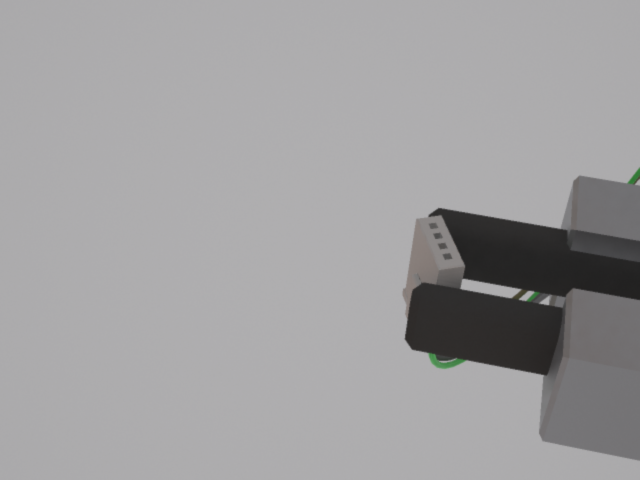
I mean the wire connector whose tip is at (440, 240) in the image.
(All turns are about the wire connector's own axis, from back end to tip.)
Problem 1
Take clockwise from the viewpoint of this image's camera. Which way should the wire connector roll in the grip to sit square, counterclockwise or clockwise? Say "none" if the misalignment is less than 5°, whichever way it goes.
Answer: Clockwise
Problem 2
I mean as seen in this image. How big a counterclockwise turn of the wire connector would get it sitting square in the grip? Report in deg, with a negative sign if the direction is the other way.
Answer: -26.1
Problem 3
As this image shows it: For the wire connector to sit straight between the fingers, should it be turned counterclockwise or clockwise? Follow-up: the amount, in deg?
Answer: 26.1° clockwise
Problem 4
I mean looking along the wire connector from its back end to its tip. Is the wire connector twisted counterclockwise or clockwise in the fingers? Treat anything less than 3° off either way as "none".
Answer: Clockwise
